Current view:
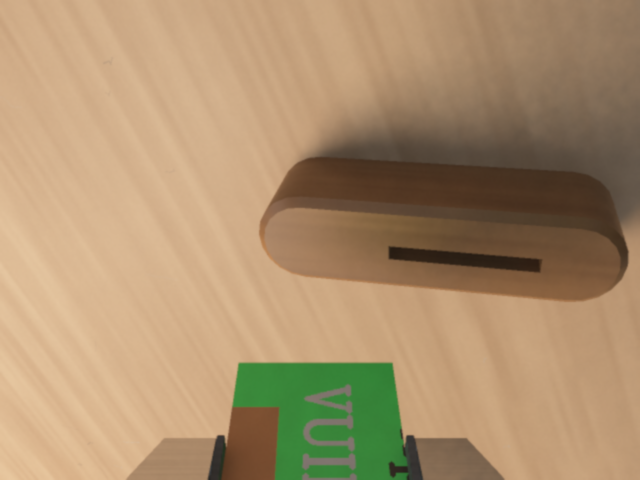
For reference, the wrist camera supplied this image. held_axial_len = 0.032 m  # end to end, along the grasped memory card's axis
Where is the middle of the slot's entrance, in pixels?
(463, 259)
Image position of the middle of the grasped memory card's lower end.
(315, 366)
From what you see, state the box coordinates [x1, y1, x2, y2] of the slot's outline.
[388, 246, 542, 272]
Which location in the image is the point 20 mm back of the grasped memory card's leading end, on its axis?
(315, 471)
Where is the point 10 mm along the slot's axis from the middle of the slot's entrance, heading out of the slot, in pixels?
(460, 295)
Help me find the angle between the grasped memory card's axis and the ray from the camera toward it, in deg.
42°
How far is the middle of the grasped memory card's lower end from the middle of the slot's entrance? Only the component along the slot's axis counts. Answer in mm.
17.7 mm
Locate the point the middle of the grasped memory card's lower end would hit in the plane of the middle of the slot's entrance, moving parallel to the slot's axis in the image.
(337, 299)
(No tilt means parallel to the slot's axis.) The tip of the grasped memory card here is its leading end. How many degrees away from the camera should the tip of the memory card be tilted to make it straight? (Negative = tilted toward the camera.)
-2°
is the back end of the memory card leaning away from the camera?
no
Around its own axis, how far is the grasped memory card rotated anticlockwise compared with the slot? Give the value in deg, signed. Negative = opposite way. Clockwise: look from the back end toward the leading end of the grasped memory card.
-2
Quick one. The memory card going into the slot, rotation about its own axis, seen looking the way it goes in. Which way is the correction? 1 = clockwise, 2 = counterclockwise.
2
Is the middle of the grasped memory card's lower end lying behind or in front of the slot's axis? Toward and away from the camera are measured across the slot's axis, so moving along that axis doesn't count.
Behind
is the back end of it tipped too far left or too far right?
right
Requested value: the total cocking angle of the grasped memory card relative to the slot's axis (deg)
13°
